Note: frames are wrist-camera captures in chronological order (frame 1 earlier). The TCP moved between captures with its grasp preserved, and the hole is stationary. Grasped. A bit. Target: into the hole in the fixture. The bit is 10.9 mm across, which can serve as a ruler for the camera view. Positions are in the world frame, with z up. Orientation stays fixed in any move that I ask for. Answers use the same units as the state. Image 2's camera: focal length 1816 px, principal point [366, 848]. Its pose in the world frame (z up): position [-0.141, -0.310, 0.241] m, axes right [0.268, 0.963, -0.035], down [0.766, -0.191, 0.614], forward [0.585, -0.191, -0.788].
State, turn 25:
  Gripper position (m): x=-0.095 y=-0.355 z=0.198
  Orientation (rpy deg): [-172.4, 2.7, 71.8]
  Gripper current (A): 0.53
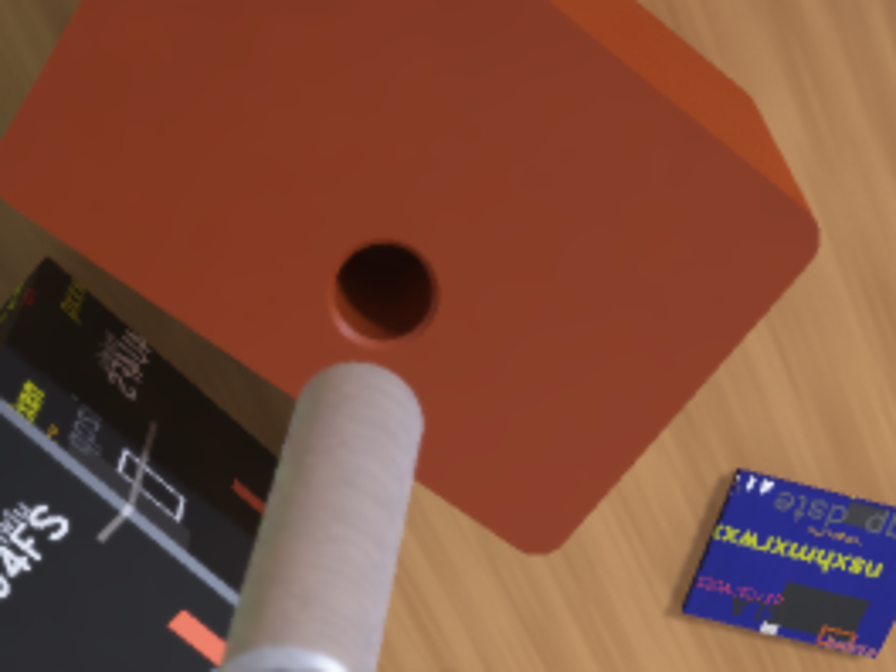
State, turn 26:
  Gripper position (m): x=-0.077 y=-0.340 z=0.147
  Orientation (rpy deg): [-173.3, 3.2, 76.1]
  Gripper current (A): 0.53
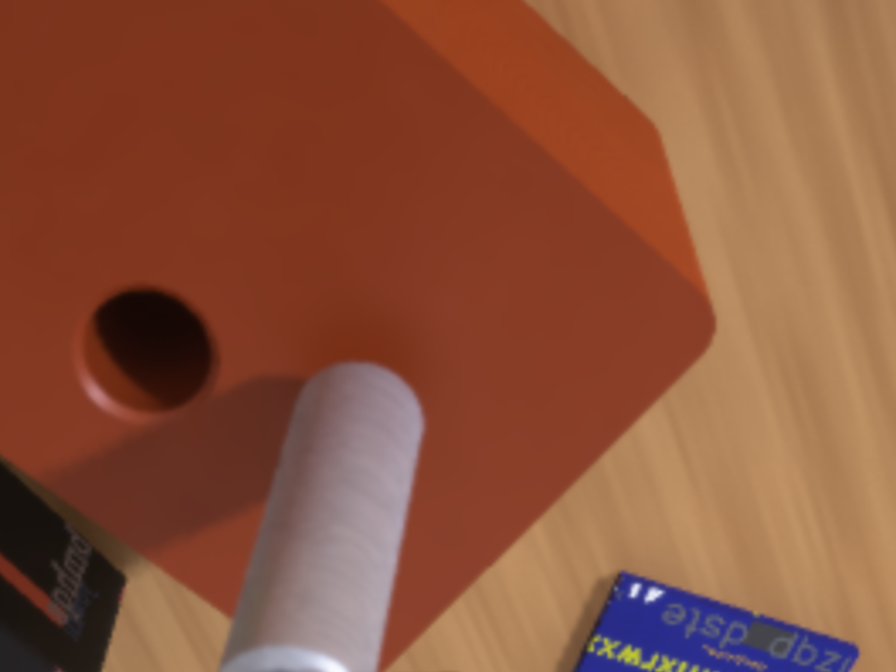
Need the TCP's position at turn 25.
x=-0.095 y=-0.355 z=0.198

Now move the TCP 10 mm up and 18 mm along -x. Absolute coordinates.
x=-0.095 y=-0.340 z=0.157
